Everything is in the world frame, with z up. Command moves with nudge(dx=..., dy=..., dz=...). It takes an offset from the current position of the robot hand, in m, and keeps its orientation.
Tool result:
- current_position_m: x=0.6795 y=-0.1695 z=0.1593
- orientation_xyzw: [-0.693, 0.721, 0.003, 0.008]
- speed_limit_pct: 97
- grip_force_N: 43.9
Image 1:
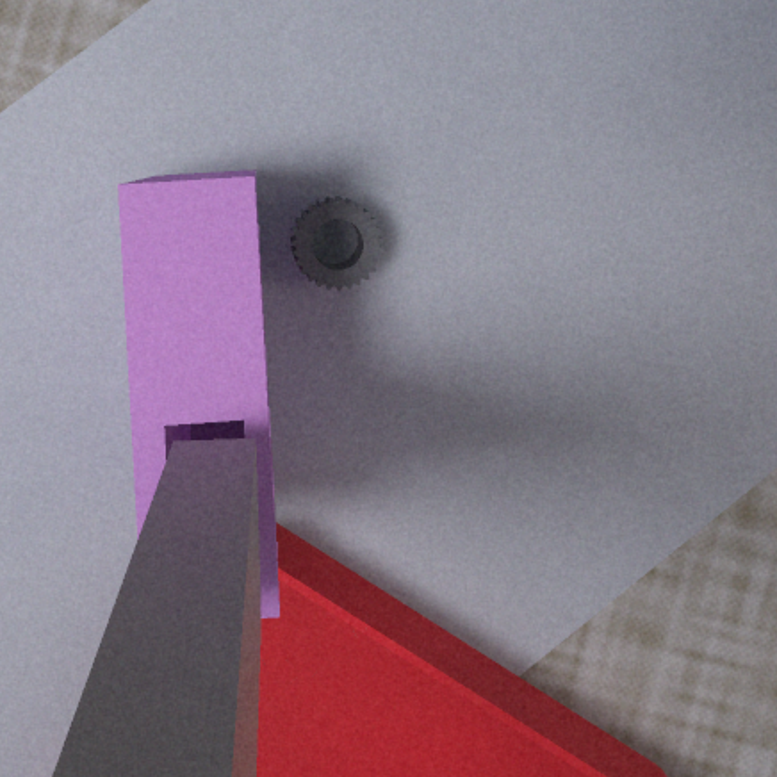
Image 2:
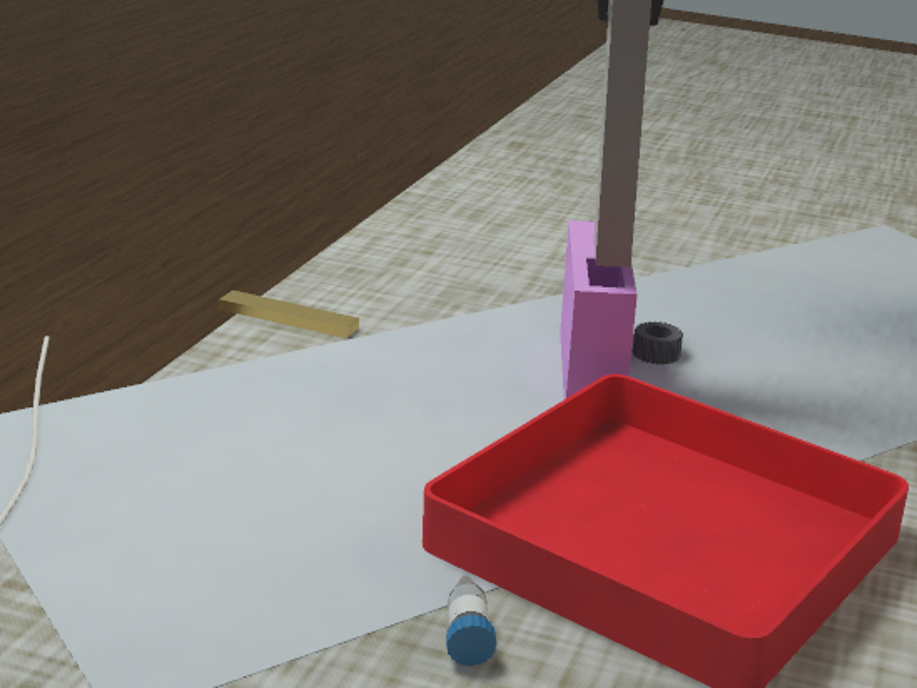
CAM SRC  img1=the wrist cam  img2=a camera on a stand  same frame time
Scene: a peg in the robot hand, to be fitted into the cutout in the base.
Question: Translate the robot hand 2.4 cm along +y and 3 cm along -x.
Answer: nudge(dx=-0.0300, dy=0.0240, dz=0.0000)
